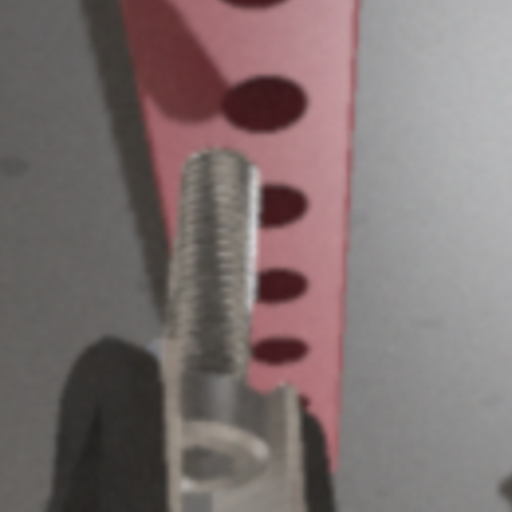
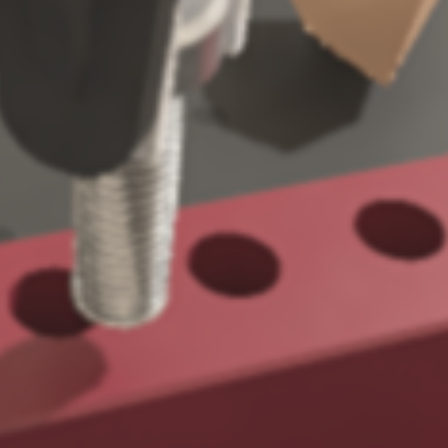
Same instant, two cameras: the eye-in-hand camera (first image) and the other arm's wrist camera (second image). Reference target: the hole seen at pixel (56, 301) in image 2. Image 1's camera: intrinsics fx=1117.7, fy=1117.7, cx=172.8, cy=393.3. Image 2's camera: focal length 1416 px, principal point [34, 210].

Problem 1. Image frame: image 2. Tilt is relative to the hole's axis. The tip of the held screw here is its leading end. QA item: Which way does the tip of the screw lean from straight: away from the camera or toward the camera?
The tip leans 6° away from the camera.
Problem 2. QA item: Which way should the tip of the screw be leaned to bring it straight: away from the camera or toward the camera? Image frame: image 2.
The tip should be leaned 6° toward the camera.
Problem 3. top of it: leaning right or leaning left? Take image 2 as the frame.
left
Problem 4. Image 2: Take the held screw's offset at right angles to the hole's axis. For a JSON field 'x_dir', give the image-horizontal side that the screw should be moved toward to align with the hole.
left
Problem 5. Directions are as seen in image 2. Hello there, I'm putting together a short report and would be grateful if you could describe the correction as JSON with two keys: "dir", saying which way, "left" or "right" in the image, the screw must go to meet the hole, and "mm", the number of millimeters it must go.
{"dir": "left", "mm": 7}
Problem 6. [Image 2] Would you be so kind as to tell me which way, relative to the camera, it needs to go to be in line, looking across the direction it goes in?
Away from the camera
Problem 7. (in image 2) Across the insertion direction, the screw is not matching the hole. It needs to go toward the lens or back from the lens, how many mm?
Back from the lens, 4 mm.
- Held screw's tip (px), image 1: [220, 171]
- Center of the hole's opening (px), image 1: [264, 105]
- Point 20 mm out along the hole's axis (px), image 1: [272, 240]
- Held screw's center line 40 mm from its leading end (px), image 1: [199, 455]
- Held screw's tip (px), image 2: [120, 292]
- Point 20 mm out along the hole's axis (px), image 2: [64, 162]
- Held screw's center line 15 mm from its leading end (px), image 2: [124, 195]
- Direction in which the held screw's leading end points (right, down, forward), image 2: [0.01, 0.67, 0.74]
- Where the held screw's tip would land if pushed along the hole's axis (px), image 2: [116, 331]
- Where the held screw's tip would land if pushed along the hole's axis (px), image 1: [218, 134]
